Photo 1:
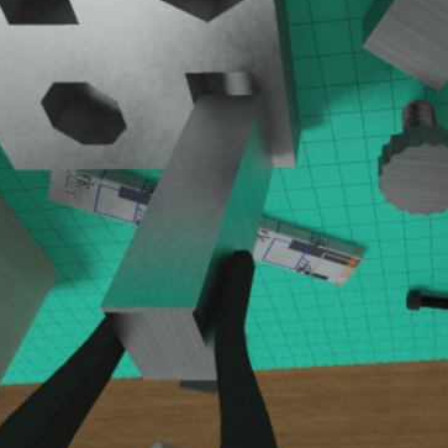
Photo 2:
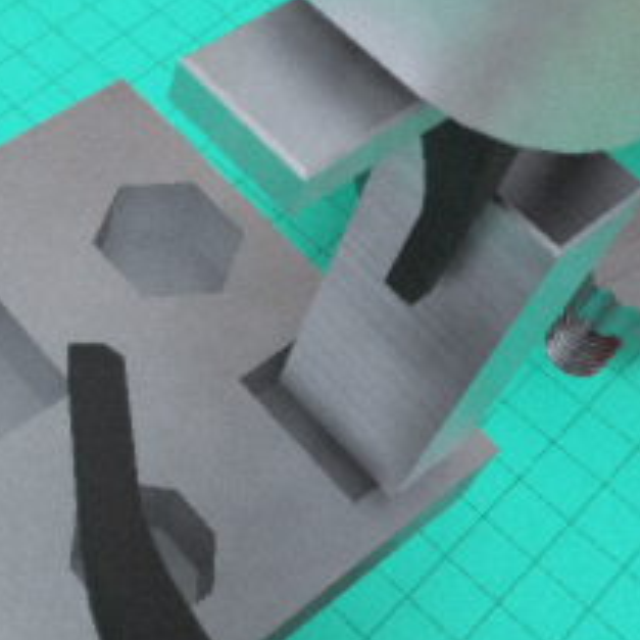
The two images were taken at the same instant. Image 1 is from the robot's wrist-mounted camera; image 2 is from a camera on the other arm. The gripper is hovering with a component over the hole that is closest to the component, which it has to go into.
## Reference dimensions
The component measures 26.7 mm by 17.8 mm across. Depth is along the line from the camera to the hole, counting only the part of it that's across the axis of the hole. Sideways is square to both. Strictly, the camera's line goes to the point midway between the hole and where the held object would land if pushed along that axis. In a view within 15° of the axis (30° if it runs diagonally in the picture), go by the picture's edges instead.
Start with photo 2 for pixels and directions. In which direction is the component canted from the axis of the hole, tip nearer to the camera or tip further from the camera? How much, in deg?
1 degree further
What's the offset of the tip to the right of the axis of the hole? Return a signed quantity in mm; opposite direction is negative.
+5.0
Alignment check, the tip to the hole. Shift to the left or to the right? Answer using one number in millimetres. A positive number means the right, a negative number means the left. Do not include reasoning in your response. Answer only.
-5.0
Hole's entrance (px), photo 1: (228, 113)
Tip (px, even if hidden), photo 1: (239, 131)
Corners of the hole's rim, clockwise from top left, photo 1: (184, 72), (253, 72), (266, 150), (206, 150)
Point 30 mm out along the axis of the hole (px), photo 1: (205, 179)
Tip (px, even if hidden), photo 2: (370, 410)
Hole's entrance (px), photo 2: (334, 410)
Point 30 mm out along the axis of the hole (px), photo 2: (385, 319)
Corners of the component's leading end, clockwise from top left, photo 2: (283, 381), (351, 333), (459, 440), (391, 494)
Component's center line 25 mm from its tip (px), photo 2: (413, 337)
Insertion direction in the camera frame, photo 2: [-0.06, 0.59, 0.80]
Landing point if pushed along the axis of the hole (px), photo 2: (365, 419)
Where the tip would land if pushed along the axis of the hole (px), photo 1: (240, 125)
